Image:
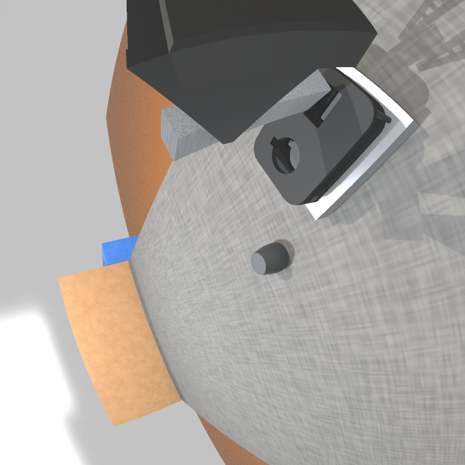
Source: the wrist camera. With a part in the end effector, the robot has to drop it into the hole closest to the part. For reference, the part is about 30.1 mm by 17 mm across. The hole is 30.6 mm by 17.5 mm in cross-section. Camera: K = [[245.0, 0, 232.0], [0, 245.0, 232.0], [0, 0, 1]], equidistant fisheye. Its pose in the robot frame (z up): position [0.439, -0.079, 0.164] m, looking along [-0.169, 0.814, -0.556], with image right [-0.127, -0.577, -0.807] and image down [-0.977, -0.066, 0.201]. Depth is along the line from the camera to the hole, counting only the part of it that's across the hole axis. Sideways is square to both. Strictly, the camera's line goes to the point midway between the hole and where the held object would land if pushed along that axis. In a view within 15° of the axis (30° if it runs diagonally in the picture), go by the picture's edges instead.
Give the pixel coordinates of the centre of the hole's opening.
(321, 104)
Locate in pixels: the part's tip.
(311, 90)
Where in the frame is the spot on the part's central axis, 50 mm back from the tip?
(250, 106)
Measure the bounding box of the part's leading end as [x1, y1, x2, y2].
[293, 67, 331, 111]
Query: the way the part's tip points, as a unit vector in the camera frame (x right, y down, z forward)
[0.84, -0.48, 0.27]
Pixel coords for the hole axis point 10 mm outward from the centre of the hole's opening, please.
(313, 101)
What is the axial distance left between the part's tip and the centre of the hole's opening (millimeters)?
13.2 mm
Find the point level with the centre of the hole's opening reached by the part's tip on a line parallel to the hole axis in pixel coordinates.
(322, 94)
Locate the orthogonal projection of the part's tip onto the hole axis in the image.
(310, 100)
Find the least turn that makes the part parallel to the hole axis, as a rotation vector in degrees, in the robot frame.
[13, 19, 0]
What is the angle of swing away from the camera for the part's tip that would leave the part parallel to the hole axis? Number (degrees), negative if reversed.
1
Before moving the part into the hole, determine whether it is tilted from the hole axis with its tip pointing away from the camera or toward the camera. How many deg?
toward, 1°
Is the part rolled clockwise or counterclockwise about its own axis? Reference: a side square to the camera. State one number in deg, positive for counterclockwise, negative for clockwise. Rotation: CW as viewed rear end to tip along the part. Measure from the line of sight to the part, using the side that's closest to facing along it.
22
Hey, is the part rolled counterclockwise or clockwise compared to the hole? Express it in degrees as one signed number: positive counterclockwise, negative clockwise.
-24
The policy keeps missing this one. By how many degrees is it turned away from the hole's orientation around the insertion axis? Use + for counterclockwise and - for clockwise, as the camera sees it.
-24°
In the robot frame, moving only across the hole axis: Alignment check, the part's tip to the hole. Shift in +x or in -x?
-x
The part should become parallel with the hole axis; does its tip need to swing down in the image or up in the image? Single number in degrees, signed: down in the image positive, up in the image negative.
23
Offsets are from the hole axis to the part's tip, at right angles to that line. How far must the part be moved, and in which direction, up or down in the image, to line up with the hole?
7.0 mm down
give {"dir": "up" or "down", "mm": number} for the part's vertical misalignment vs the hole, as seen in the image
{"dir": "up", "mm": 7.0}
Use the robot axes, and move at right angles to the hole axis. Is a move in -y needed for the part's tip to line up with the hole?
no
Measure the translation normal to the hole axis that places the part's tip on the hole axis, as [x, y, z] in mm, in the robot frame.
[-6.9, 2.2, 0.0]
